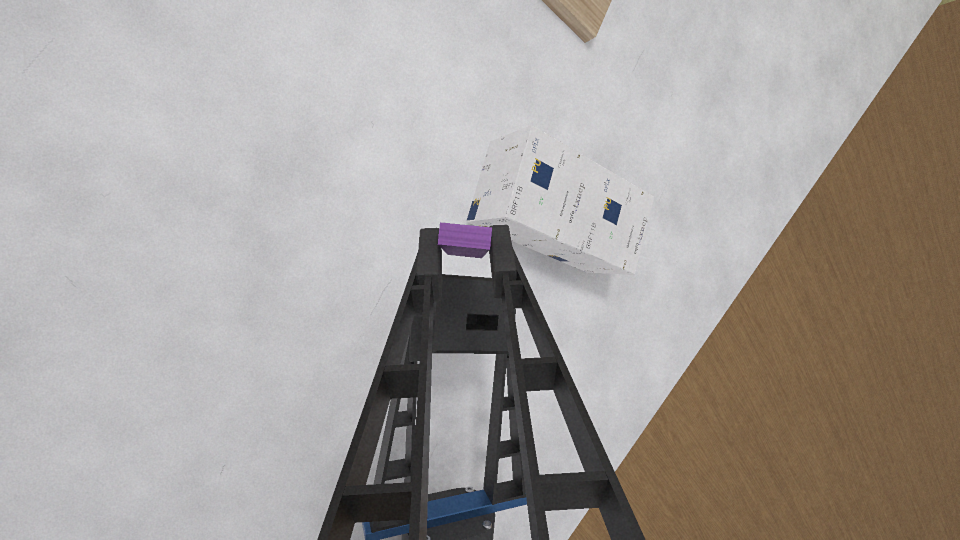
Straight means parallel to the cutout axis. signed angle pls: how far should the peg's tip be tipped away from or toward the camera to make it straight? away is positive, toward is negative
-22°
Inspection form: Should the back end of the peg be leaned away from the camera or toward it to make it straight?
The back end should be leaned 22° away from the camera.
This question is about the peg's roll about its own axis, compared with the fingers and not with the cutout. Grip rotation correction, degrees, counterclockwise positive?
+8°
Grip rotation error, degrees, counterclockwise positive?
-8°
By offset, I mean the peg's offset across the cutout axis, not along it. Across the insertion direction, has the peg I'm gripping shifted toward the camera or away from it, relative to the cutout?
It has shifted toward the camera.
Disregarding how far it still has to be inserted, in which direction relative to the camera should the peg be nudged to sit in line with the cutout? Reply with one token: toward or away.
away
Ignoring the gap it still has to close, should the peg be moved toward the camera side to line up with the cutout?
No
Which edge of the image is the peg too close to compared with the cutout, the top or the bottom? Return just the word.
top
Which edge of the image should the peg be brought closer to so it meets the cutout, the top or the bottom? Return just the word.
bottom
